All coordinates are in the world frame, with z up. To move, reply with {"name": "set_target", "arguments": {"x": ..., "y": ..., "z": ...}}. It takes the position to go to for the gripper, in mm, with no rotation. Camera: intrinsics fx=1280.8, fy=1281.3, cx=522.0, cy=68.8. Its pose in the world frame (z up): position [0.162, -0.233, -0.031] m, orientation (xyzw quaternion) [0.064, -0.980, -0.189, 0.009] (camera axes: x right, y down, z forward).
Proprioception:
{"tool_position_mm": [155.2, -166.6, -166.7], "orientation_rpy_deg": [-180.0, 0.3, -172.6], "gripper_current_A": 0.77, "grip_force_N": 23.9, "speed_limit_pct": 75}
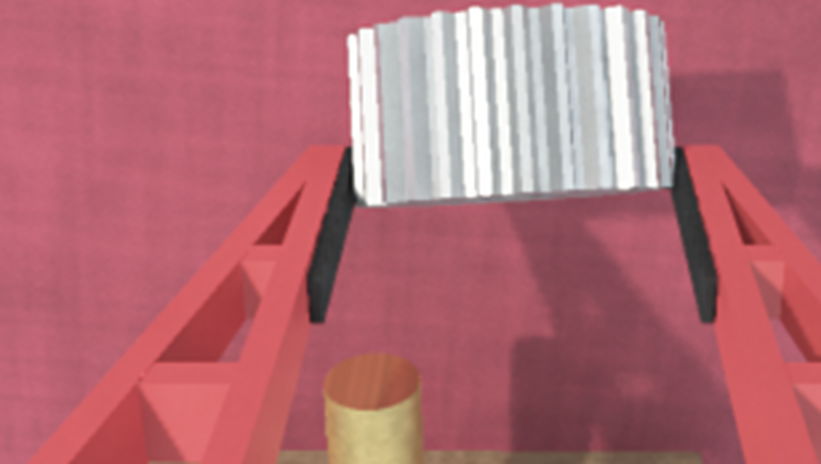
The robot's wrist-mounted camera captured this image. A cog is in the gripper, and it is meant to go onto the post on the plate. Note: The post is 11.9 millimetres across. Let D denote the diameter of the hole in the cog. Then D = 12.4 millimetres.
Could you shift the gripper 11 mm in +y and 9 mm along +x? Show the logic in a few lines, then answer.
Now at [155.2, -166.6, -166.7]
Move by [9.0, 11.0, 0.0]
x: 155.2 + 9.0 = 164.2
y: -166.6 + 11.0 = -155.6
z: -166.7 + 0.0 = -166.7
Answer: {"name": "set_target", "arguments": {"x": 164.2, "y": -155.6, "z": -166.7}}
